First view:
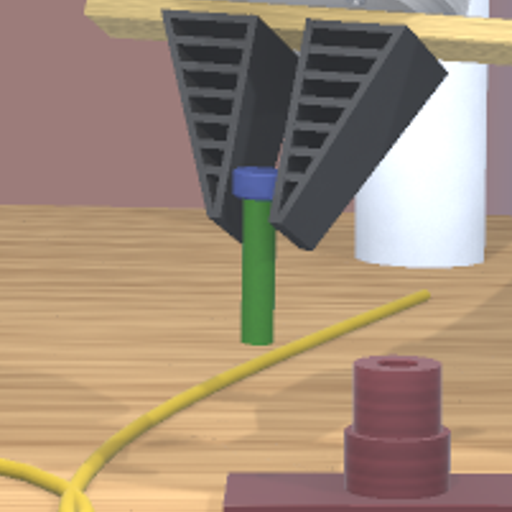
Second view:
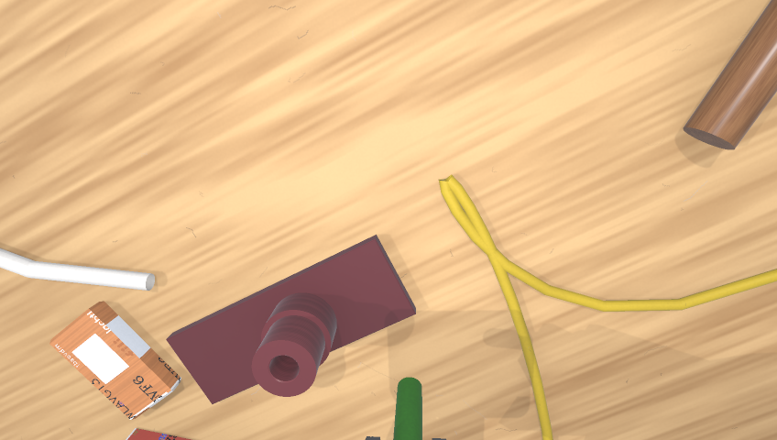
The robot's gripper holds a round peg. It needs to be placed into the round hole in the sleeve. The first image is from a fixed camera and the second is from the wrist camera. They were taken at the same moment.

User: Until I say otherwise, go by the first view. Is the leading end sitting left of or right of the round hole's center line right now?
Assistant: left

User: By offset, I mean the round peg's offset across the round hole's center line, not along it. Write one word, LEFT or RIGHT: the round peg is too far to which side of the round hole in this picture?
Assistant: LEFT

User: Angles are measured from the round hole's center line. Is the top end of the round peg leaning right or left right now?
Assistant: Right

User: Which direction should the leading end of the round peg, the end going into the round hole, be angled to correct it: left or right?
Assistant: right

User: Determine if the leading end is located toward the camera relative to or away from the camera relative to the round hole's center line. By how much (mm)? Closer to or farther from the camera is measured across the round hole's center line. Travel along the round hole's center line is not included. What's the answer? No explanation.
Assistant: 22.1 mm away

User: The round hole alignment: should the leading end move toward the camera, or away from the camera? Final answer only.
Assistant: toward

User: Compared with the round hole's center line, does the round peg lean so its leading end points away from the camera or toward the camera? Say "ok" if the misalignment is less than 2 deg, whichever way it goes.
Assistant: ok
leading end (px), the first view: (257, 342)
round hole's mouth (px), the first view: (397, 363)
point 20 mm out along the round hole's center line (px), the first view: (398, 273)
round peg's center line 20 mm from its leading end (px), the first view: (259, 254)
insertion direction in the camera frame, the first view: [-0.04, 0.96, 0.27]
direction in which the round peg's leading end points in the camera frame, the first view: [-0.08, 0.96, 0.28]
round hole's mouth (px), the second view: (284, 369)
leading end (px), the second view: (409, 387)
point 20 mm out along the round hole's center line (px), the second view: (263, 415)
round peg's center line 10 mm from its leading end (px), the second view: (408, 410)
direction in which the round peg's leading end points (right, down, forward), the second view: [0.07, -0.26, 0.96]
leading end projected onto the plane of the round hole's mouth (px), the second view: (409, 387)
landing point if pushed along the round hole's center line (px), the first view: (257, 343)

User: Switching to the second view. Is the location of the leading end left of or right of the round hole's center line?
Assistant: right

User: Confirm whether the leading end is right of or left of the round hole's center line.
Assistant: right
